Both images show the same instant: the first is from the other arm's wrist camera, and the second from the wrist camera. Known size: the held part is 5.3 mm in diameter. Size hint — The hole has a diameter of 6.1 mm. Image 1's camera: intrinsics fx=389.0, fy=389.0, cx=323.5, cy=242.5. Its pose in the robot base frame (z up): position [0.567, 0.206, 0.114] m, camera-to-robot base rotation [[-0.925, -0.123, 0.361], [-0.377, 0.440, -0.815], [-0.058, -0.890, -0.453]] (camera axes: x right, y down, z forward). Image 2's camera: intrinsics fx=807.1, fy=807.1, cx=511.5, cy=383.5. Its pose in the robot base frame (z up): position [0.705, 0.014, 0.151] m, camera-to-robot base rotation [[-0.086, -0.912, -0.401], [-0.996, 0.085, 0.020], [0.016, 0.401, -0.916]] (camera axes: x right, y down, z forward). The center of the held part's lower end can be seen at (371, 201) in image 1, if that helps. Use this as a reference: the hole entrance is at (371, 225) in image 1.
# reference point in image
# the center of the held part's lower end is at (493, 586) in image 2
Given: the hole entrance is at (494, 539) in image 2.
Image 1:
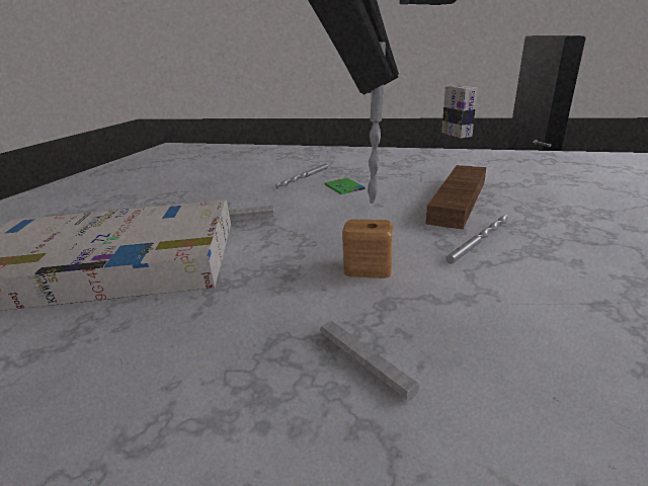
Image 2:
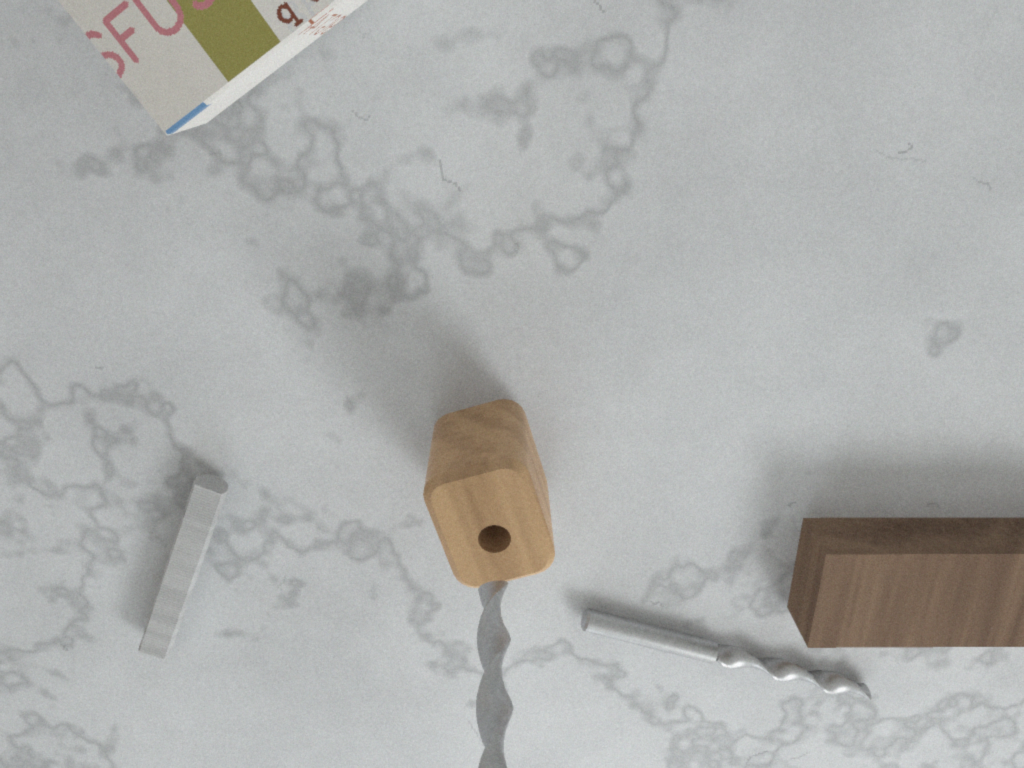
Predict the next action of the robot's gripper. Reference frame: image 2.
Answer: Tilt the held part's tail end 3 degrees towards the camera, pivoting on its leading end. Then slide it straight in.
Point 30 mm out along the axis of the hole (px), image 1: (371, 171)
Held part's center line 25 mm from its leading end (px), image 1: (374, 153)
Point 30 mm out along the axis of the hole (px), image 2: (493, 654)
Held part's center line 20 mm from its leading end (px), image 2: (494, 677)
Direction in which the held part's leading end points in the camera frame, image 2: [-0.03, -0.44, 0.90]
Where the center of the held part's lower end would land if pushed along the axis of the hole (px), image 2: (493, 539)
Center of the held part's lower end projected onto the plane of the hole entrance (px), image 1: (371, 225)
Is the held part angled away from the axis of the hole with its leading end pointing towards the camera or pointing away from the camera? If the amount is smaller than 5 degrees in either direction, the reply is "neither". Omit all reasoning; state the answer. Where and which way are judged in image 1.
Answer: neither
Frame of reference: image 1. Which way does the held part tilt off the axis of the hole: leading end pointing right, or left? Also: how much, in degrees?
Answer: 3 degrees left
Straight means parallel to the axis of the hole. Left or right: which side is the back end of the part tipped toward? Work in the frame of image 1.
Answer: Right
